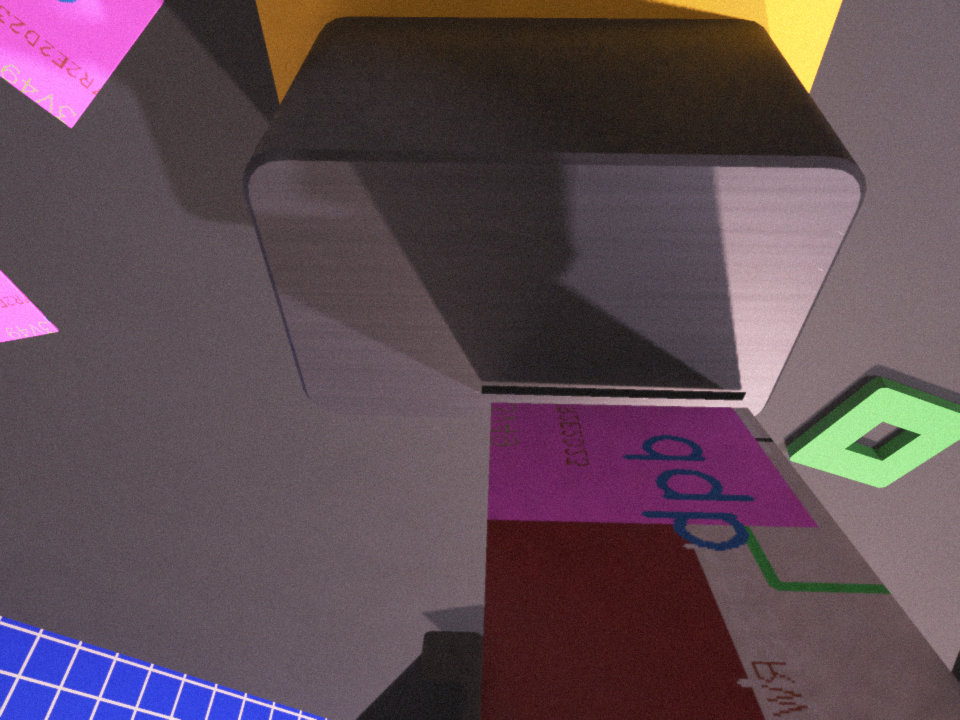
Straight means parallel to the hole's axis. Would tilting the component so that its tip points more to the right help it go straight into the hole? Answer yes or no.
yes

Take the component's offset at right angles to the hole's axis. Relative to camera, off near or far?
Far

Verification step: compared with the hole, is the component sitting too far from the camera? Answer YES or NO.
YES

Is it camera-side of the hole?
No.

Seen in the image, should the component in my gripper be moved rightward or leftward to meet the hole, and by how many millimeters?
Leftward, 1.0 mm

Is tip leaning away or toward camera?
away
